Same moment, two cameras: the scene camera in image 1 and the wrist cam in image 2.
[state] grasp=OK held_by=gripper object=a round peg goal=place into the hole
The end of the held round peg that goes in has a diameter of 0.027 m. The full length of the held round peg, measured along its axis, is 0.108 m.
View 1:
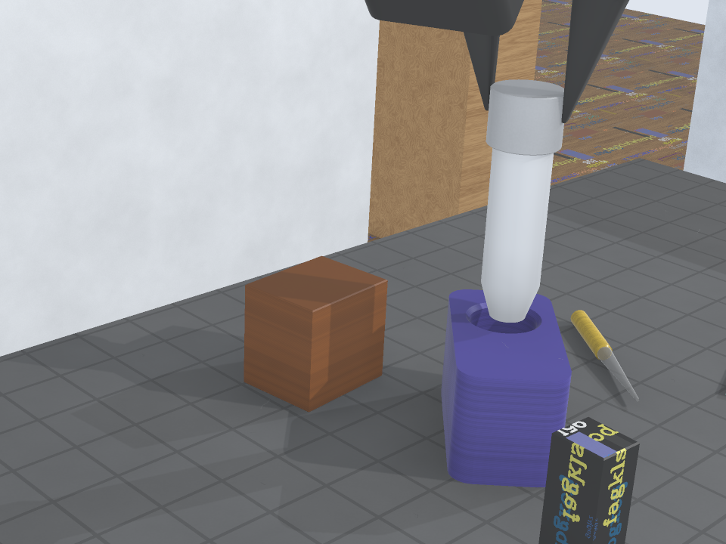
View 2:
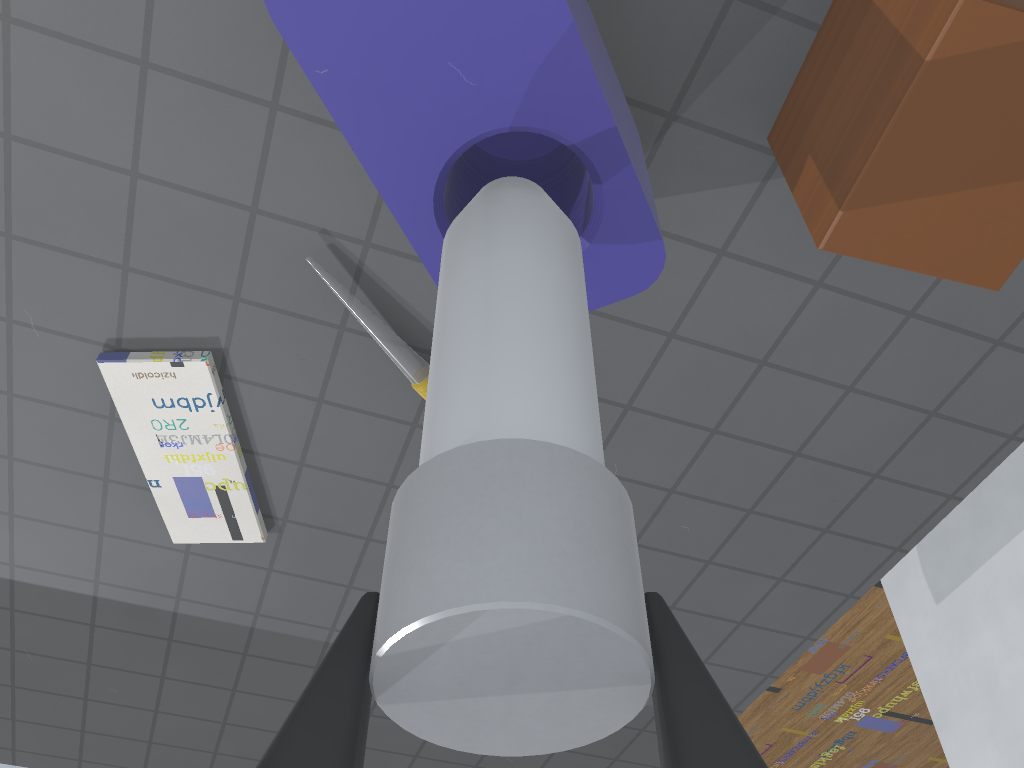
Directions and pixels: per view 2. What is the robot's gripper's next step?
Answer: It's lined up and straight, so guide it straight in.
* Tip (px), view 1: (507, 315)
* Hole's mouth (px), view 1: (503, 317)
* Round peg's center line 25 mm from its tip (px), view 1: (511, 265)
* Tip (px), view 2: (511, 212)
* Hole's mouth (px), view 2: (518, 206)
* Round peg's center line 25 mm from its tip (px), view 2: (511, 282)
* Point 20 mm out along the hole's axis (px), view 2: (519, 260)
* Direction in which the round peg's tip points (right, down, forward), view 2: [0.00, -0.66, 0.75]
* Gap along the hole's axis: 1.1 mm
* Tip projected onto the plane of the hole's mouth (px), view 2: (512, 209)
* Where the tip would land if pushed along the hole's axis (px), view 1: (506, 317)

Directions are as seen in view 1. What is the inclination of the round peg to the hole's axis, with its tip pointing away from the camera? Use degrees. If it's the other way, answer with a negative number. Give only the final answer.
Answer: 0
